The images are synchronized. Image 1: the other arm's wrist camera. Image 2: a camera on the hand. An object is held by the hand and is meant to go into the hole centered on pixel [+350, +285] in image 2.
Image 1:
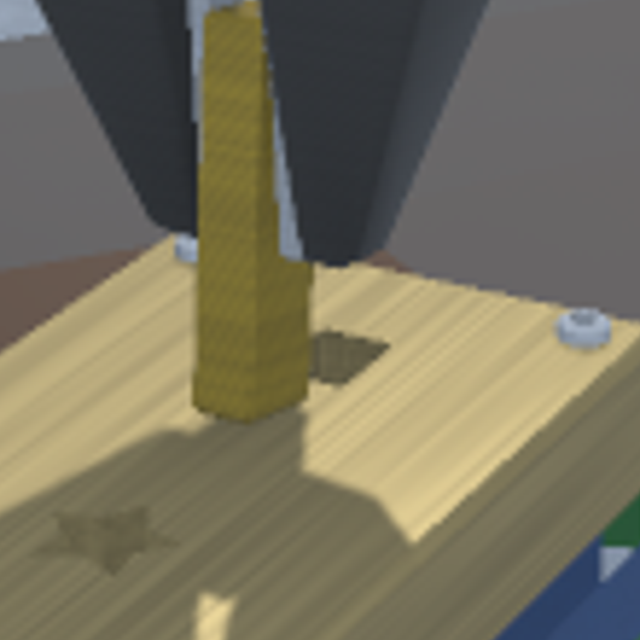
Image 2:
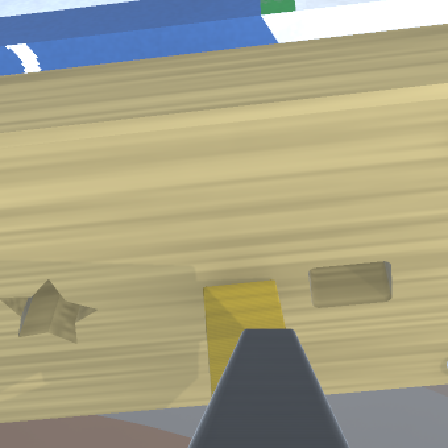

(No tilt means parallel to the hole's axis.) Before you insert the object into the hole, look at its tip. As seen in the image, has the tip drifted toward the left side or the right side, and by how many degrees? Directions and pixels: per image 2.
The left side, 8 degrees

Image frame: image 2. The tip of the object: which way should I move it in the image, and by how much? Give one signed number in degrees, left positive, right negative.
-8°

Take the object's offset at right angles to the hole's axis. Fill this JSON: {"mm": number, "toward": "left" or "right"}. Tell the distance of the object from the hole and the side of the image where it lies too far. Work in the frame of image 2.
{"mm": 13.4, "toward": "left"}

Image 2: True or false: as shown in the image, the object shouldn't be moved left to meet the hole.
True

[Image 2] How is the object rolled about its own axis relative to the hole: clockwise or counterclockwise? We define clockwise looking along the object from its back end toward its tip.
Clockwise

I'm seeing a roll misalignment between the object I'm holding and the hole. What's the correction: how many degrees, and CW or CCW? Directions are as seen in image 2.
7° CCW

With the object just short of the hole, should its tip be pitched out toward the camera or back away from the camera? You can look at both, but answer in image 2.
Out toward the camera

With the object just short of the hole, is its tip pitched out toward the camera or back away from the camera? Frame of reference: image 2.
Back away from the camera

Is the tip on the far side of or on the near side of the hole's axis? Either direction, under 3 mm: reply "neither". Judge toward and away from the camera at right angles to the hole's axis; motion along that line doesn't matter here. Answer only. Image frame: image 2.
neither

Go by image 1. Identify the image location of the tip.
(250, 408)

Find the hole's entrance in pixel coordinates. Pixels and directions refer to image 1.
(332, 357)

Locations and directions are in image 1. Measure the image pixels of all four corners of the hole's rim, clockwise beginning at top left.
(267, 370), (322, 328), (395, 344), (342, 387)

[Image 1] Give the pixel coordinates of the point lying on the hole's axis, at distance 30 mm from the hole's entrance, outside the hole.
(334, 22)

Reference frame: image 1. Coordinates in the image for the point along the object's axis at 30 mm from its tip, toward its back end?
(262, 48)

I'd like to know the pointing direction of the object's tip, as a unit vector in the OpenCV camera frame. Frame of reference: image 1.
[-0.04, 0.98, 0.22]

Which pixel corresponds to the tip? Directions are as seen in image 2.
(239, 298)

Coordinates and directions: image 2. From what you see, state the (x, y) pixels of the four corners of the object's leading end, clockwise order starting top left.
(205, 286), (271, 279), (271, 310), (207, 317)

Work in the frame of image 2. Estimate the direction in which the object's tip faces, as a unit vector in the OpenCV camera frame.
[-0.14, -0.51, 0.85]

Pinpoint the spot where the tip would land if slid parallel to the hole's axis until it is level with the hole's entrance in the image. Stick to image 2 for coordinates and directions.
(239, 293)

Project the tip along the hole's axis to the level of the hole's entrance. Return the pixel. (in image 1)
(250, 417)

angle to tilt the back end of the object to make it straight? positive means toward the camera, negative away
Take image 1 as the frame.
+8°

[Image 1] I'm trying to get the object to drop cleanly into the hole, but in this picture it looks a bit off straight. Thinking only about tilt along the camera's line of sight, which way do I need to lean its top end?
Toward the camera
